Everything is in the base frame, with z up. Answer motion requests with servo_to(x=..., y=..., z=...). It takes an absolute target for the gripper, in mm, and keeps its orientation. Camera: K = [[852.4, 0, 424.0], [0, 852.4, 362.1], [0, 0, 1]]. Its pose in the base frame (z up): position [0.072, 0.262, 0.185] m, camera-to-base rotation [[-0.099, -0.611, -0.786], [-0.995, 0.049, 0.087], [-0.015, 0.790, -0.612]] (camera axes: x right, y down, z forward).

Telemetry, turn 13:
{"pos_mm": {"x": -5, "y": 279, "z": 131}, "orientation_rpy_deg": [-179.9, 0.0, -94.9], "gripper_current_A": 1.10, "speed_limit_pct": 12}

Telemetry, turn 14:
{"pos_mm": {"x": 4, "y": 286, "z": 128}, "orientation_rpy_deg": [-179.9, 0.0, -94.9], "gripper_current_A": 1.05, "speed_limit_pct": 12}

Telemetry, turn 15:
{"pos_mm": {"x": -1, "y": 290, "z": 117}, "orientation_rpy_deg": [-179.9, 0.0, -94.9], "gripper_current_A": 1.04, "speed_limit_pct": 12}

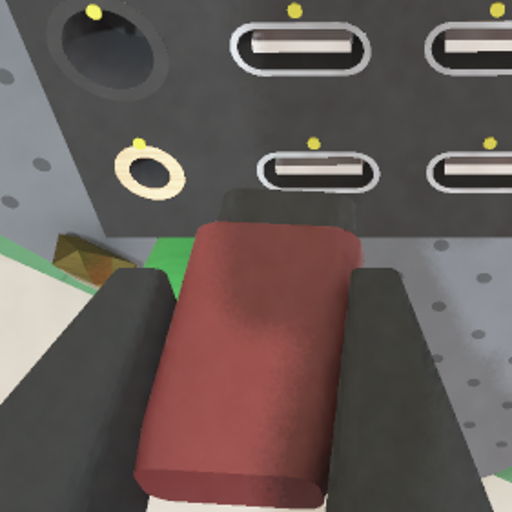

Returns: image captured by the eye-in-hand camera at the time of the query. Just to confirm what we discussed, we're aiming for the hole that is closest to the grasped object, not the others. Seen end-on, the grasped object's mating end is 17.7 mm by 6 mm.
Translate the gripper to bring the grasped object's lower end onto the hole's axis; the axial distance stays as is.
servo_to(x=5, y=290, z=117)
